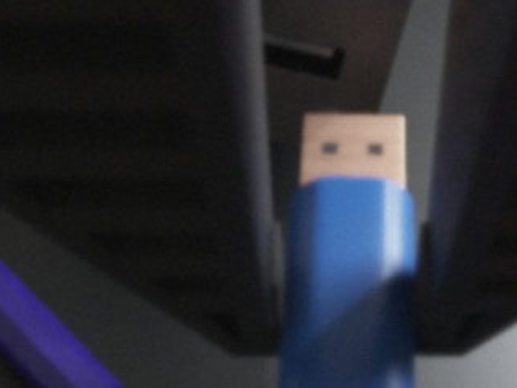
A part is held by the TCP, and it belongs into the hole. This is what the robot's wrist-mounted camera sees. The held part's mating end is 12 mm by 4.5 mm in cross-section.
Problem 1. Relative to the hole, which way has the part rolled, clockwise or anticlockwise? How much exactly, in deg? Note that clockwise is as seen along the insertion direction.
Anticlockwise, 10°

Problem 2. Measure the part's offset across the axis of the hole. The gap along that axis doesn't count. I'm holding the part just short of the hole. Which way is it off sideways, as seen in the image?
Right.

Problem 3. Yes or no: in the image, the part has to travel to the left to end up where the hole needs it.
Yes

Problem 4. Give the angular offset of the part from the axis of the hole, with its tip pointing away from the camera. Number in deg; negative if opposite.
-2

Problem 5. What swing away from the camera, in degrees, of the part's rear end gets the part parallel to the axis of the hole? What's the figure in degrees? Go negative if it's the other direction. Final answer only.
-2

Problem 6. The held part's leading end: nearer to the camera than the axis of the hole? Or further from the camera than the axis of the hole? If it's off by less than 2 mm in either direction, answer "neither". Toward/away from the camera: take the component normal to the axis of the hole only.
neither
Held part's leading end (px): (353, 127)
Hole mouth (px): (293, 54)
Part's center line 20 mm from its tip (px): (349, 258)
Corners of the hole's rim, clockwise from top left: (245, 25), (346, 49), (338, 81), (240, 59)
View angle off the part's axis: 45°
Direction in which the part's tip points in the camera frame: [0.03, -0.85, 0.52]
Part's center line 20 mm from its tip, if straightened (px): (334, 252)
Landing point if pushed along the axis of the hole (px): (361, 74)
